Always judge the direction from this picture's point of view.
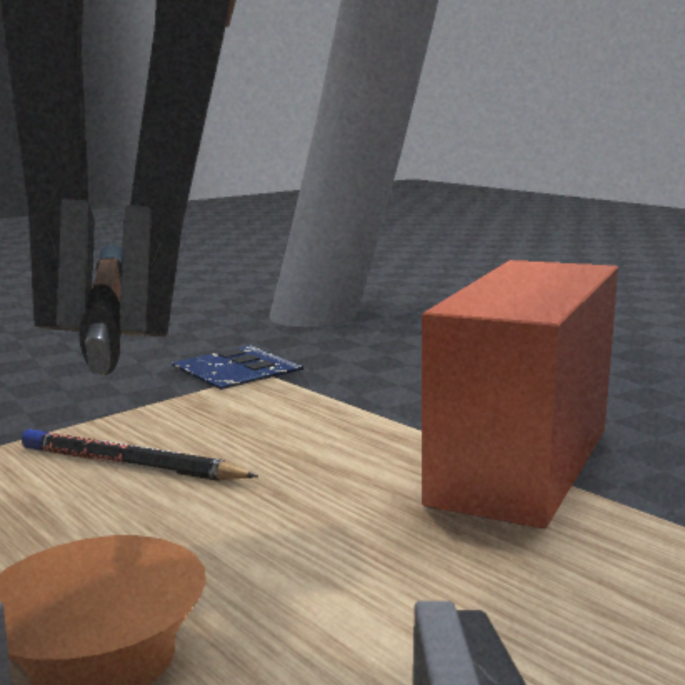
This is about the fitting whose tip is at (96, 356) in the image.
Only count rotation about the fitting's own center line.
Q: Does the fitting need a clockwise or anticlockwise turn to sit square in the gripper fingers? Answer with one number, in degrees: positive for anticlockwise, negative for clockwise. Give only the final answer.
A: -9
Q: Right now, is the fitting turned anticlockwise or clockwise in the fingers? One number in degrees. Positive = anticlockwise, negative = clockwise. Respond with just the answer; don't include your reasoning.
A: 9
